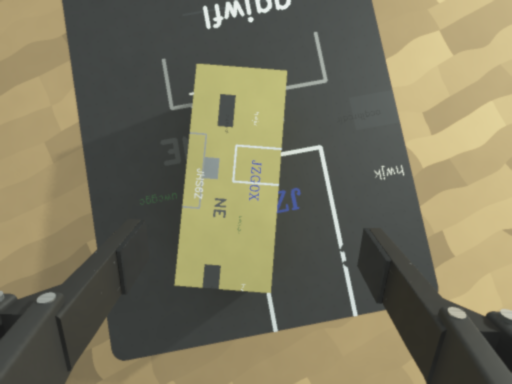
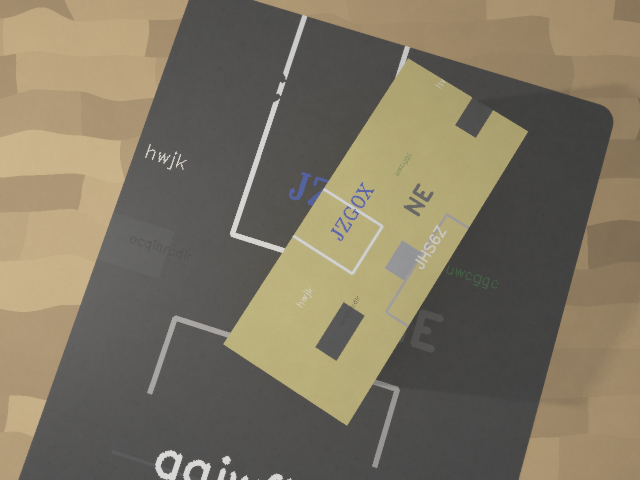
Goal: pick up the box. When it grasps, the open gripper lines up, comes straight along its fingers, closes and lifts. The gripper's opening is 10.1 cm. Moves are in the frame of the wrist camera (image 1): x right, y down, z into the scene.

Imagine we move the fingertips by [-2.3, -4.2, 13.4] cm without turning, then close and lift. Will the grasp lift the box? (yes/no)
yes

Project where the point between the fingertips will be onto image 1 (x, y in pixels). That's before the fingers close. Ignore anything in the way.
[229, 172]

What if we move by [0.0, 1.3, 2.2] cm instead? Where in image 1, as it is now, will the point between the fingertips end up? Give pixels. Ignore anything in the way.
[254, 260]

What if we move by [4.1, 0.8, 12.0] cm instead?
[302, 229]

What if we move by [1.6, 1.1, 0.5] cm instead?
[287, 264]

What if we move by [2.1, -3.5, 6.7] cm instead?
[285, 176]
